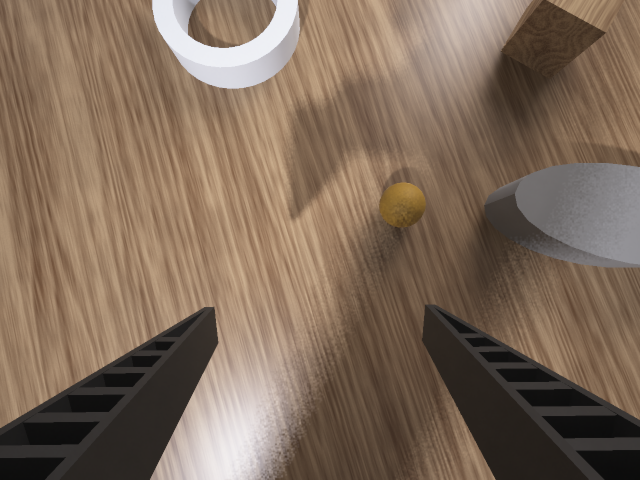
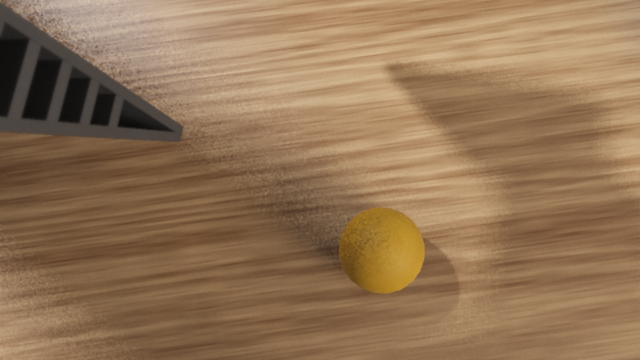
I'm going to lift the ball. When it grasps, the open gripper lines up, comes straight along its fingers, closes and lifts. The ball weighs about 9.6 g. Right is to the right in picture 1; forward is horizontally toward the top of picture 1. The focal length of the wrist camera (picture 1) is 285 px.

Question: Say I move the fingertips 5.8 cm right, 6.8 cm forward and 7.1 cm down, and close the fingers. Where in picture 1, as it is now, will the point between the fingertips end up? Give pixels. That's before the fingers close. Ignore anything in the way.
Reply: (402, 204)

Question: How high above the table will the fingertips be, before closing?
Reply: 1.7 cm

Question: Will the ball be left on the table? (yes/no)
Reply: no

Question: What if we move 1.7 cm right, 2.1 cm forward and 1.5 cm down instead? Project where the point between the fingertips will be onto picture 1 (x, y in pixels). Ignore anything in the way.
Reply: (354, 274)

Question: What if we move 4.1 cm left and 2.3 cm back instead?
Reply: (220, 379)

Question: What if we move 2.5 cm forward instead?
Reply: (320, 264)

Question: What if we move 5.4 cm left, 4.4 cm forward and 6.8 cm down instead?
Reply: (240, 238)
